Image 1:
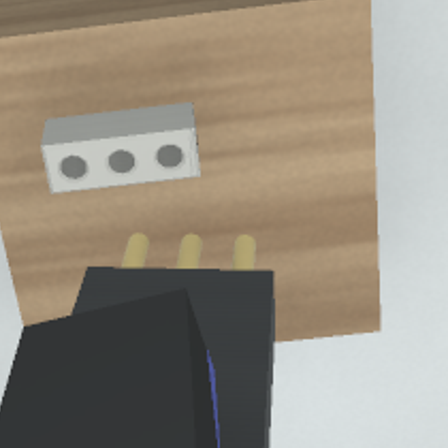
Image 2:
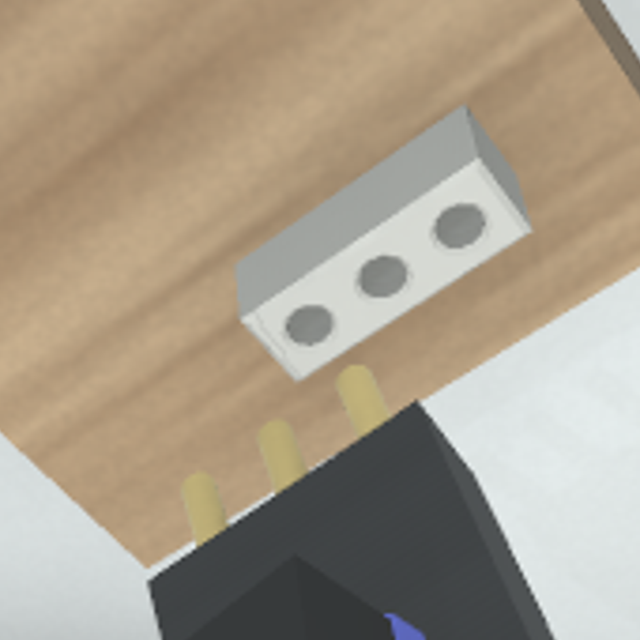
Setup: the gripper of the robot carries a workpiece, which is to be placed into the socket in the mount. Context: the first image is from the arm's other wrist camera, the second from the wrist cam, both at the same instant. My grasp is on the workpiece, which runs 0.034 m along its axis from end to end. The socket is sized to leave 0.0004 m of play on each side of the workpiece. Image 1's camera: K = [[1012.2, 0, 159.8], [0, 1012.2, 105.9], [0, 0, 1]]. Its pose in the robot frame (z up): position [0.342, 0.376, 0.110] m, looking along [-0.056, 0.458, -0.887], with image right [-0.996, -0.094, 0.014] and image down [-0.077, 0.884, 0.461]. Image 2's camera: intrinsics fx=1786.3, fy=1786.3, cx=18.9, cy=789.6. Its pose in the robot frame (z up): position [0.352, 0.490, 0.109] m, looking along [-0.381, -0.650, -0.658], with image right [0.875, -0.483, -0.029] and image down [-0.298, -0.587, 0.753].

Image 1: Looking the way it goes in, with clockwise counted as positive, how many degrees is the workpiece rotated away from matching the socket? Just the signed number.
+3

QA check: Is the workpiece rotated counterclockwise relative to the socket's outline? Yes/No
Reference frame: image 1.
No

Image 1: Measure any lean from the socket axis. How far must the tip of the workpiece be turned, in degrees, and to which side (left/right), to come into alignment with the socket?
8 degrees, left

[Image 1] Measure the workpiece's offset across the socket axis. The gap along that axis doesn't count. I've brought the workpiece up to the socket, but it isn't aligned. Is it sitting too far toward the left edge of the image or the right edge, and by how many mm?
The right edge, 6.9 mm

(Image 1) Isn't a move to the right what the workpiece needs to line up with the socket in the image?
No

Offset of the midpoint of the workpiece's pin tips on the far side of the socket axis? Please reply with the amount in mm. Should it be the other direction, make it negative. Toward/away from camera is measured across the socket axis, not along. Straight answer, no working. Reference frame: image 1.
2.0
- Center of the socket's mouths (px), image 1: (121, 163)
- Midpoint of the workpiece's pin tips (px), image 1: (191, 242)
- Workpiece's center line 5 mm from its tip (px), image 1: (185, 273)
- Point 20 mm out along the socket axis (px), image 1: (116, 281)
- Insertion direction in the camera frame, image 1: [-0.01, -0.46, 0.89]
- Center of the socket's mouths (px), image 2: (383, 280)
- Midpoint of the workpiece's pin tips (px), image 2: (275, 435)
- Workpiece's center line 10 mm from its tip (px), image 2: (315, 547)
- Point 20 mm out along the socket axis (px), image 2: (425, 504)
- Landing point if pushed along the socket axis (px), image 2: (262, 312)
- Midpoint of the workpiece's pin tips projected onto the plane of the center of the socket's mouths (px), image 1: (187, 178)

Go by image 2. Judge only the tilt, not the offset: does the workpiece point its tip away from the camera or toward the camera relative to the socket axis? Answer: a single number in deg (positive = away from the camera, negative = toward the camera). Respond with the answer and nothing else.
2

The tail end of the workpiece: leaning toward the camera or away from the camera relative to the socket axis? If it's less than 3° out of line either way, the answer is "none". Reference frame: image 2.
none
